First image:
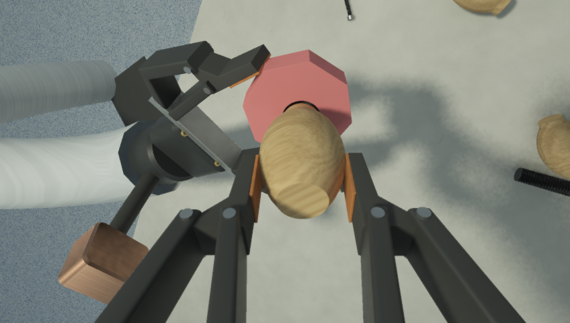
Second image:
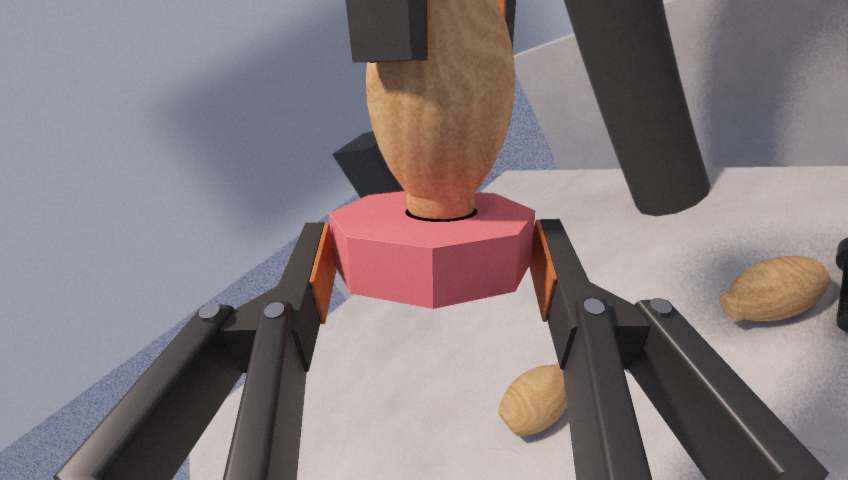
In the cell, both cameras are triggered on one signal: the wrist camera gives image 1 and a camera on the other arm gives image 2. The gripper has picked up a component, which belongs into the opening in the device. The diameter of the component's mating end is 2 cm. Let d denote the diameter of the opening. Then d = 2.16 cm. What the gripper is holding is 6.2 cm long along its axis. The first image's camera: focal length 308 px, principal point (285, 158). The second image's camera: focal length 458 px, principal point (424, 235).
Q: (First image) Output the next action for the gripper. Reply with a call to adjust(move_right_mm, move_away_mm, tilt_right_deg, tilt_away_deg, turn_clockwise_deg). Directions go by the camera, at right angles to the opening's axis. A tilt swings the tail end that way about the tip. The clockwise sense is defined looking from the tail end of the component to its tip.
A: adjust(0.0, 0.0, 0, 0, 0)
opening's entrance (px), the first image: (301, 117)
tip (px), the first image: (301, 118)
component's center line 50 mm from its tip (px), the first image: (302, 181)
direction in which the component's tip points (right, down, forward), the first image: [0.03, -0.64, 0.77]
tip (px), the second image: (441, 209)
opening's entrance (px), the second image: (441, 211)
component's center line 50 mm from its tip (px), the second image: (439, 25)
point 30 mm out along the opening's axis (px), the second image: (440, 106)
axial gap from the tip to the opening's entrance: 0.5 mm
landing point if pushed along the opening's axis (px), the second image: (441, 211)
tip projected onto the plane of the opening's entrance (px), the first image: (301, 117)
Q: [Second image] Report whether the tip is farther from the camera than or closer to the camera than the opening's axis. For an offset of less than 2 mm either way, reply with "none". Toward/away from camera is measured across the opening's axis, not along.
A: none
